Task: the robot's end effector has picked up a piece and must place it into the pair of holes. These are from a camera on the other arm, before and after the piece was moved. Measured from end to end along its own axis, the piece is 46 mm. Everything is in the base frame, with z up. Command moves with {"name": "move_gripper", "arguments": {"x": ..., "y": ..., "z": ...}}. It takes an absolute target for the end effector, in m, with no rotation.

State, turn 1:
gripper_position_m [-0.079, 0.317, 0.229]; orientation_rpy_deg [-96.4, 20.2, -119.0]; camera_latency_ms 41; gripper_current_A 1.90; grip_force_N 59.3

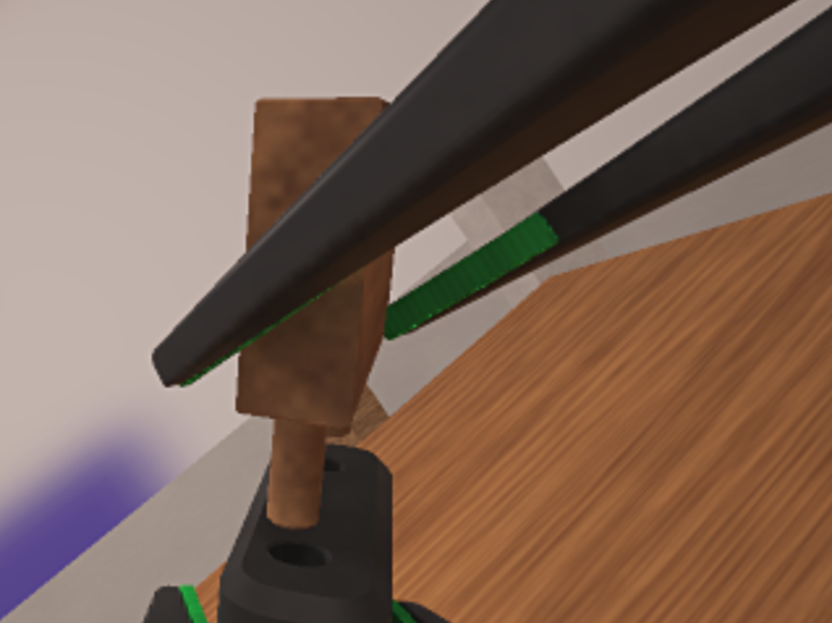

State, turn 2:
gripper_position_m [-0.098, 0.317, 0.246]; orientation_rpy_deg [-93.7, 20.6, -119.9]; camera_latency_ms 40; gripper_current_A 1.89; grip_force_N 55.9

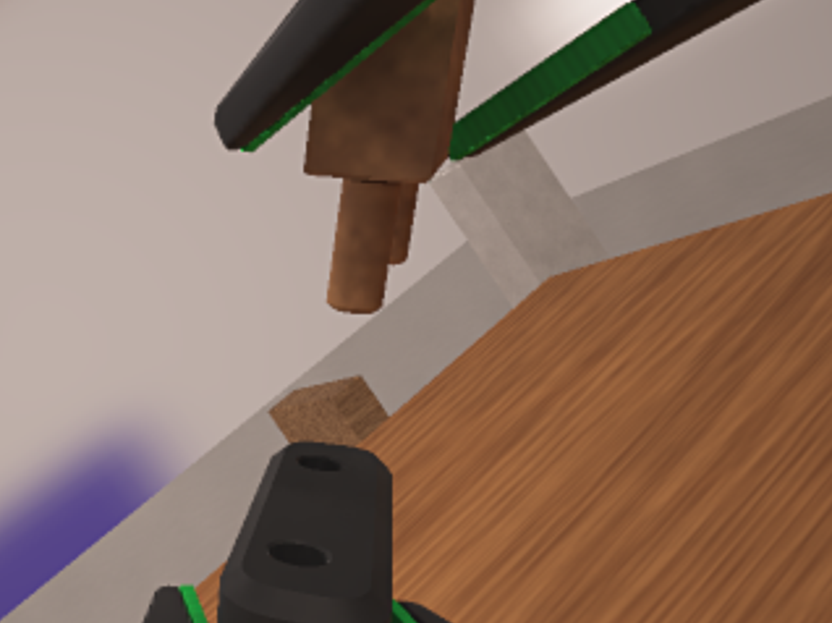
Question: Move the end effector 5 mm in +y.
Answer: {"name": "move_gripper", "arguments": {"x": -0.098, "y": 0.322, "z": 0.246}}
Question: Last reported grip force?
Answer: 55.9 N
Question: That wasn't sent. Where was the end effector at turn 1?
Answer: [-0.079, 0.317, 0.229]
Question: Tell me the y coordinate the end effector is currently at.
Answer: 0.317 m
